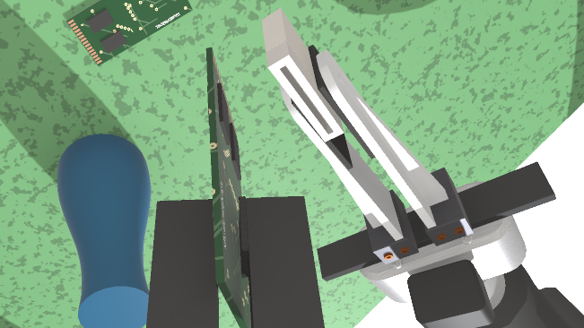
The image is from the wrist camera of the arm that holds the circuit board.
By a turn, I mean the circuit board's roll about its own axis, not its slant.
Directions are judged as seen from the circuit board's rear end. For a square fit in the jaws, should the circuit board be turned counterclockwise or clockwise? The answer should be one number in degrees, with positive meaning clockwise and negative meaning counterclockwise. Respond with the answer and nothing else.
11

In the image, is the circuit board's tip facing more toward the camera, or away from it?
Away

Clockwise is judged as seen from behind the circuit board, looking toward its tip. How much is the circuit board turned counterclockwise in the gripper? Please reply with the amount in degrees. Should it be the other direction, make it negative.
11

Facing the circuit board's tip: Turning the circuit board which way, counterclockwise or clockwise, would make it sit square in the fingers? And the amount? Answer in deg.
11° counterclockwise
